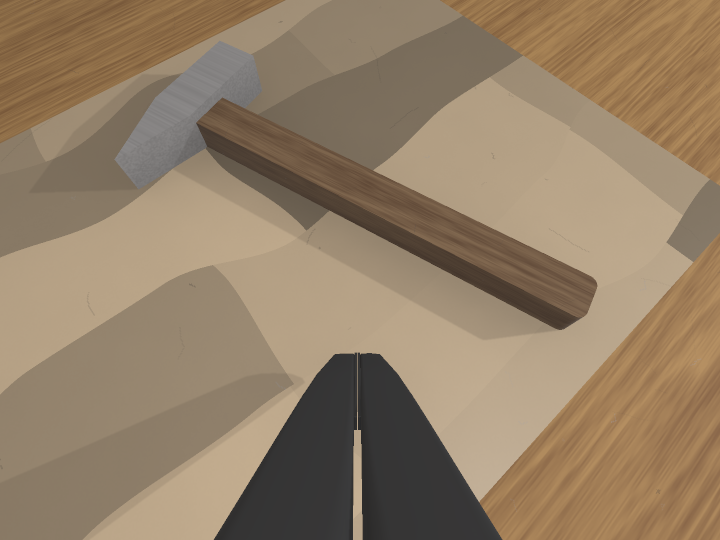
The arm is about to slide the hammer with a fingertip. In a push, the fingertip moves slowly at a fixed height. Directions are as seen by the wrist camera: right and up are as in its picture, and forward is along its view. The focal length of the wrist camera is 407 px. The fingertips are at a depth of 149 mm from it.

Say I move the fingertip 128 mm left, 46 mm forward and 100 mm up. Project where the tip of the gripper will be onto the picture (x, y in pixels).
[90, 127]

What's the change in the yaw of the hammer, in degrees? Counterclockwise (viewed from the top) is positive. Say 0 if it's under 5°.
-30

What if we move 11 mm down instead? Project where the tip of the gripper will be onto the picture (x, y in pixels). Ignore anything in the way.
[357, 389]

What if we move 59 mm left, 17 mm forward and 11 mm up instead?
[214, 321]

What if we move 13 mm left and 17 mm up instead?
[321, 310]
